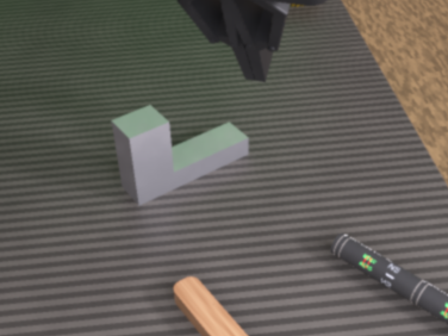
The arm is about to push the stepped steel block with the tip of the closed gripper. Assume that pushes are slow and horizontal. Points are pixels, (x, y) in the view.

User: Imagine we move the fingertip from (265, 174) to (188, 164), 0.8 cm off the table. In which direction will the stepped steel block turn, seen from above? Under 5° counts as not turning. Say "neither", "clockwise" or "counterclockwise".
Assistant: counterclockwise
